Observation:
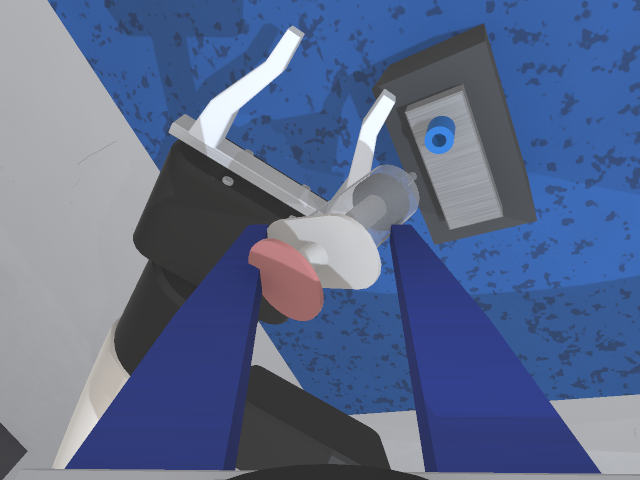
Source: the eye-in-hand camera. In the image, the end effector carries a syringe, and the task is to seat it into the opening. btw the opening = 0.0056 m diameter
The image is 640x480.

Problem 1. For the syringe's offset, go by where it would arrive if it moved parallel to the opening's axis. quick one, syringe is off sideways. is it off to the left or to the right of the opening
to the left
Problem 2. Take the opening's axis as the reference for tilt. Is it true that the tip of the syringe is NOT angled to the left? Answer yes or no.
yes
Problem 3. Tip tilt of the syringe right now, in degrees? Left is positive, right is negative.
-20°
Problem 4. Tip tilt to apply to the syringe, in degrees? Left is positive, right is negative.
+20°
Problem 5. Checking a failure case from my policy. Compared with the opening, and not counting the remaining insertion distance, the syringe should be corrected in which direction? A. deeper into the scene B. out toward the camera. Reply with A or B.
B
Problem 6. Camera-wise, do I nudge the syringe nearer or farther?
nearer
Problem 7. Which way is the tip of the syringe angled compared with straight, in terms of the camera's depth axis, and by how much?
Toward the camera, 5°
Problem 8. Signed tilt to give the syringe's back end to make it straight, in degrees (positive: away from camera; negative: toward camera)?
-5°
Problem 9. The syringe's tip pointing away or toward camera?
toward
